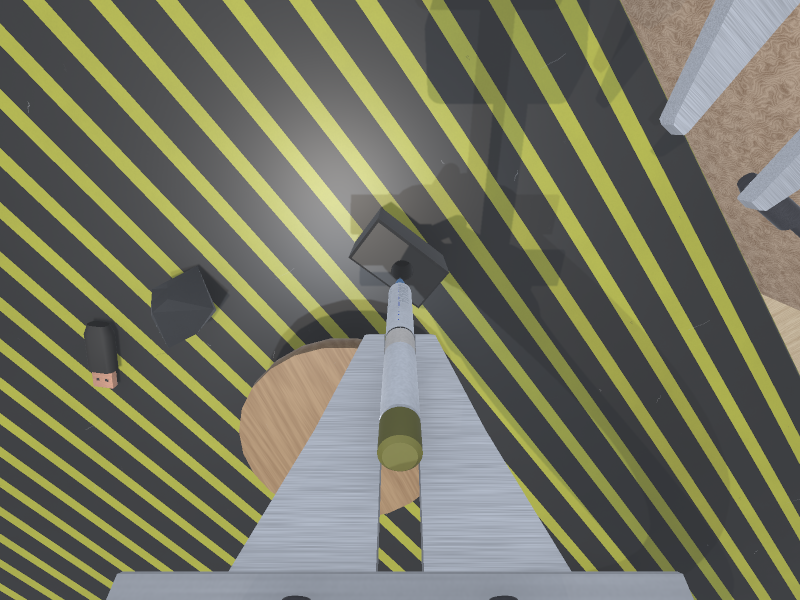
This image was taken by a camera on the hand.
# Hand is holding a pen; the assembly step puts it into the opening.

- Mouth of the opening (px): [402, 270]
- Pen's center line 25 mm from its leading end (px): [399, 298]
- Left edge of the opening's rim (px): [391, 270]
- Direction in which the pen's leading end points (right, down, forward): [0.00, -0.36, 0.93]
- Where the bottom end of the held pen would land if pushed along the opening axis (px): [399, 265]
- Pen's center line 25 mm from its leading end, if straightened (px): [399, 298]
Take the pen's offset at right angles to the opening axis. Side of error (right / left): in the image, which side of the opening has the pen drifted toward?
Left
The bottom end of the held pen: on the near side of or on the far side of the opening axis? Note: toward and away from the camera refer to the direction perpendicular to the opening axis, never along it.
Near side
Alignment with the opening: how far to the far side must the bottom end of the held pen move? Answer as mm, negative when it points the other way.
2.7
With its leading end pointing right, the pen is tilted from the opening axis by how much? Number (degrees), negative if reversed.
0
